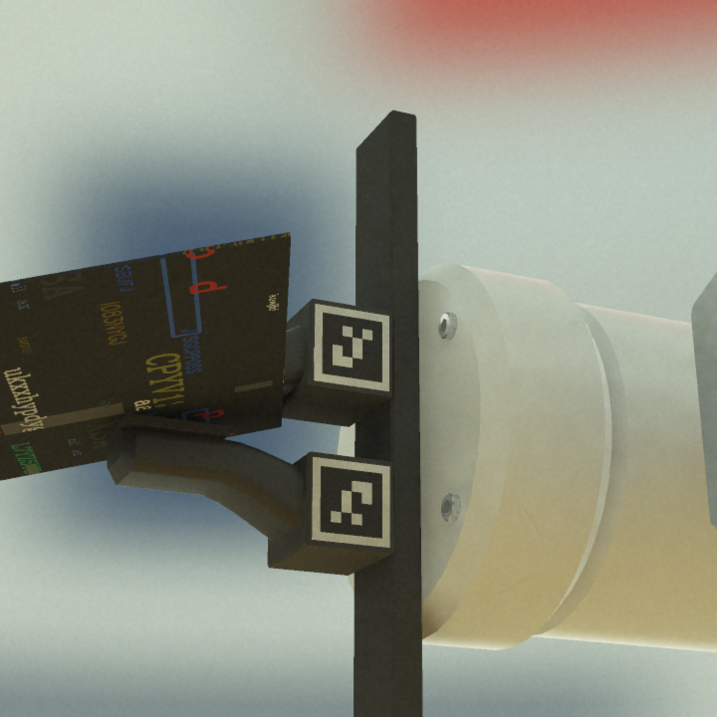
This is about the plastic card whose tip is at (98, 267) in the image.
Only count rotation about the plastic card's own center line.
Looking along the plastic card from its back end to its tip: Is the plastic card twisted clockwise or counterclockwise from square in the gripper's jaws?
clockwise
